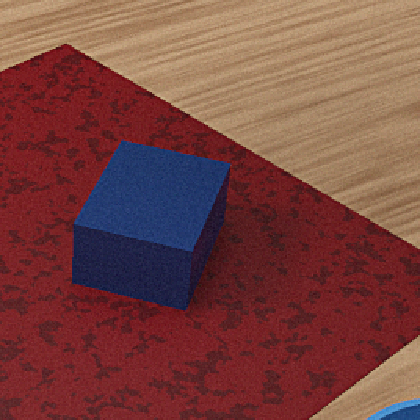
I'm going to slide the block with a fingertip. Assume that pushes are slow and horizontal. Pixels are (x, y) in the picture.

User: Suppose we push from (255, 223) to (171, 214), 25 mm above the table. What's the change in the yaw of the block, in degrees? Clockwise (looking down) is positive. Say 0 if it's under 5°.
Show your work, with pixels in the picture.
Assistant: In the picture, it goes mostly left.
The center of mass is at (152, 222). Projected to the push's height, it's at (153, 212).
The push's line passes through the center of mass.
Pushing left, through the center of mass, slides it with almost no turn.
Answer: 0
